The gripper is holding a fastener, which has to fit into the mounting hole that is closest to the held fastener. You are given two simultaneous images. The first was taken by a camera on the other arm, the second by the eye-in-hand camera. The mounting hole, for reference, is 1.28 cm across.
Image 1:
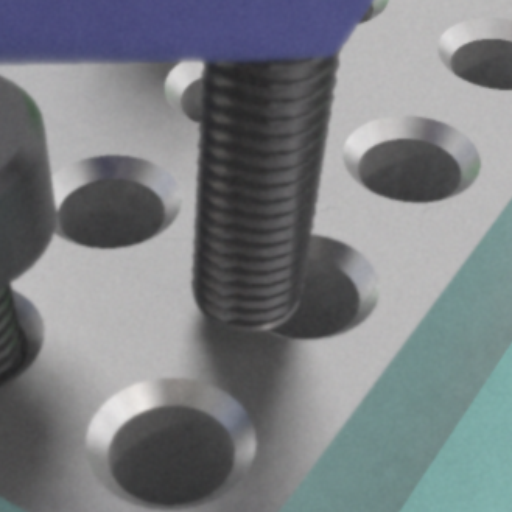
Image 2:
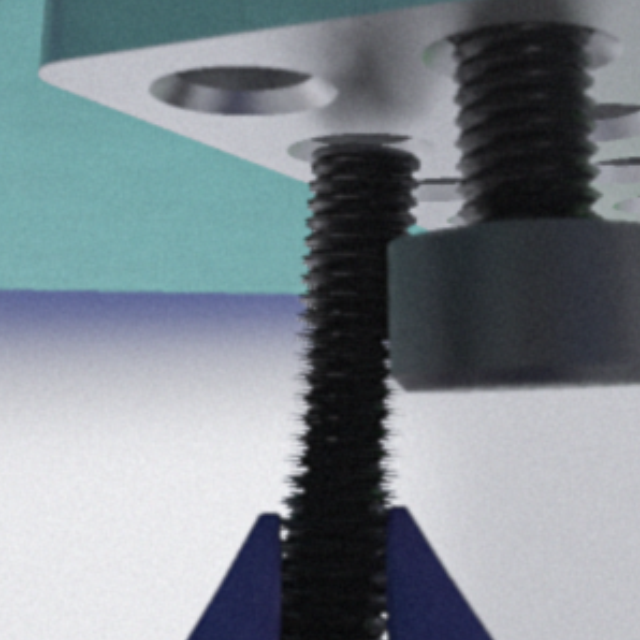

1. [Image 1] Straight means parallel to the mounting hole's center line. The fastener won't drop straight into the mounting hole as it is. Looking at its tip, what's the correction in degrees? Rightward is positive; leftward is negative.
+3°
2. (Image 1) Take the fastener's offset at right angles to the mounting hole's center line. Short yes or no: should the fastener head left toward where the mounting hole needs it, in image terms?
No
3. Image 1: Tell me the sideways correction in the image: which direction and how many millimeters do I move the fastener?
Right, 6.2 mm
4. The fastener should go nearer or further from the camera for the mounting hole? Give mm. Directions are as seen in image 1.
Further, 4.1 mm.
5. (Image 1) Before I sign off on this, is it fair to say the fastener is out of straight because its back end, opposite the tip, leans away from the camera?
No
